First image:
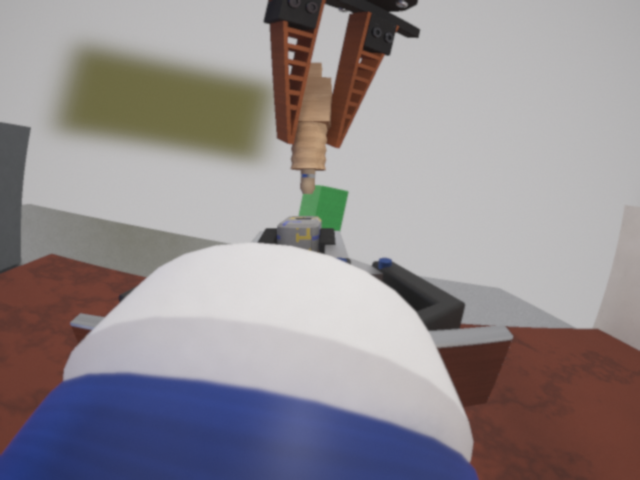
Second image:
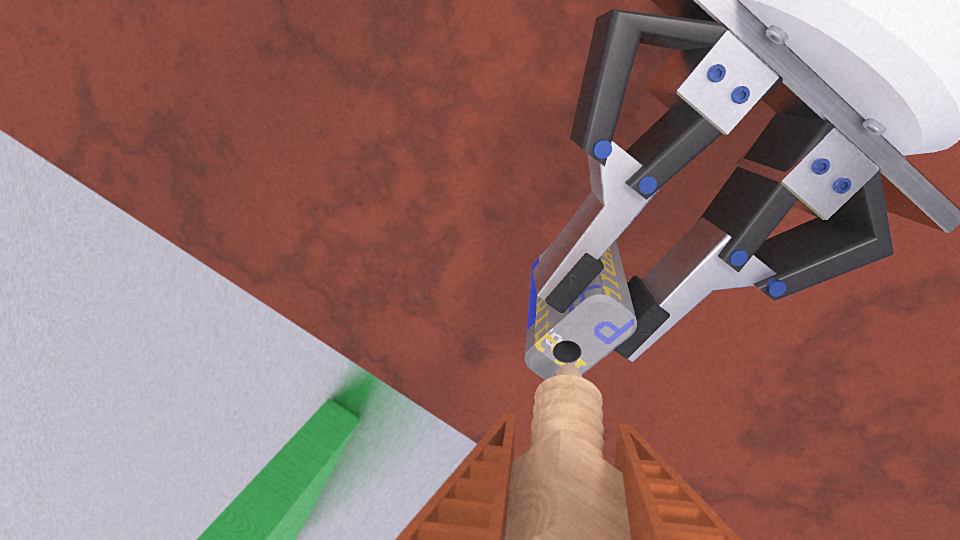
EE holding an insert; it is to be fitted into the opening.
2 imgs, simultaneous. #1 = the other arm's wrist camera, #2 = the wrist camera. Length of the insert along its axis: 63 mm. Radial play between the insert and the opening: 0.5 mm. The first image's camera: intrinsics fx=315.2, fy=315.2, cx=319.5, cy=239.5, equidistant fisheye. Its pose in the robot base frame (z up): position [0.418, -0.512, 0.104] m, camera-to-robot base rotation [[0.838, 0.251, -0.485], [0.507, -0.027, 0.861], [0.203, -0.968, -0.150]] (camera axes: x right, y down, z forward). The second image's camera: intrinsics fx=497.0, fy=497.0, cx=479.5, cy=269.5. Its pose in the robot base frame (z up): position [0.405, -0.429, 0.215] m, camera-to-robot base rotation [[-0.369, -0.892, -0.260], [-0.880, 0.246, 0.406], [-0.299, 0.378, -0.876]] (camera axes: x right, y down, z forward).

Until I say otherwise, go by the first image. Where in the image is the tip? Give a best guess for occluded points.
(307, 194)
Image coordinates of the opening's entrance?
(303, 218)
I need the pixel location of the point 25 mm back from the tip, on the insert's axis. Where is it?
(309, 140)
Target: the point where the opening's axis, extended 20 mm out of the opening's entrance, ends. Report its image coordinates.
(303, 176)
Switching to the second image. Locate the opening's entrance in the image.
(567, 352)
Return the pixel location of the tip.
(569, 369)
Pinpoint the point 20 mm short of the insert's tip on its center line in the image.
(567, 426)
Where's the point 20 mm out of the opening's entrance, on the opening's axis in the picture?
(568, 400)
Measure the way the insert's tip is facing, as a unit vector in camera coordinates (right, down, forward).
[0.18, -0.50, 0.85]
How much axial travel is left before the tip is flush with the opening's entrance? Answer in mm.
12 mm
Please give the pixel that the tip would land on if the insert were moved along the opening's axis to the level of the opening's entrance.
(568, 343)
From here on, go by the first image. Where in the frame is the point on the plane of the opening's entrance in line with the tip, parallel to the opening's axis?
(307, 219)
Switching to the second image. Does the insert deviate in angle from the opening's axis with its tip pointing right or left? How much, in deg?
3° right
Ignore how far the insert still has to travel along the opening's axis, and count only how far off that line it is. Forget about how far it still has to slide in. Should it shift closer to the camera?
No
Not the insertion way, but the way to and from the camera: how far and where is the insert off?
3 mm too close to the camera
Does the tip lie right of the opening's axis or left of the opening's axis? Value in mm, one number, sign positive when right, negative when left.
0
